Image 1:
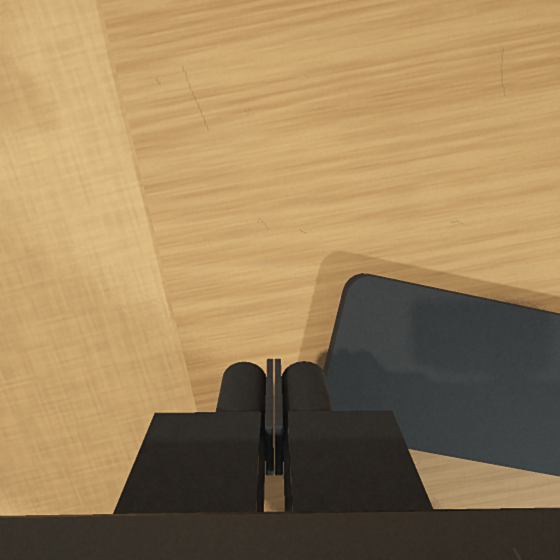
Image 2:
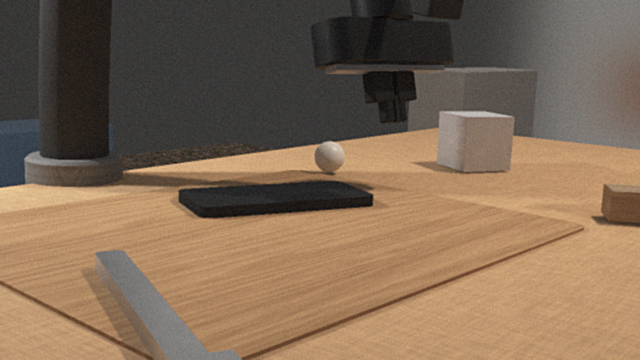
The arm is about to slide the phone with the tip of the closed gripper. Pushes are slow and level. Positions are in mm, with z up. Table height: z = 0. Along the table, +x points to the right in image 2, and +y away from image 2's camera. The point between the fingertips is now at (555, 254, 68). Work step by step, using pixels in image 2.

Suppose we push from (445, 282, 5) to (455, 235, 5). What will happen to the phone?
Center of mass: (276, 197)
Path: (268, 183) to (276, 193)
Looking along the push, its line passes 2 mm left of the center of mass.
That leaves almost no lever to turn it.
Answer: It slides along with almost no turn.
